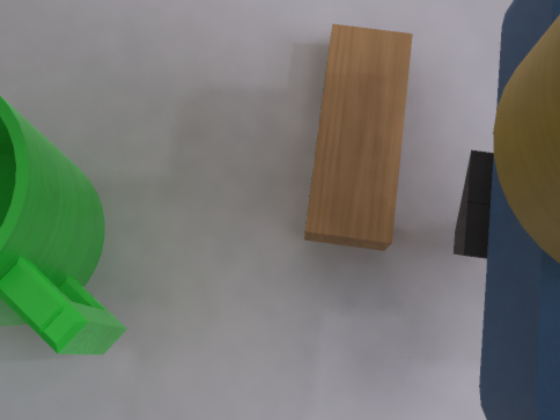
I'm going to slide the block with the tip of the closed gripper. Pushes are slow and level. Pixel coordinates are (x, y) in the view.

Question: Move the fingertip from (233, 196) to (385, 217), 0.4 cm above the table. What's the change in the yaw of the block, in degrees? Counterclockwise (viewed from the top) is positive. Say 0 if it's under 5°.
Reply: 42
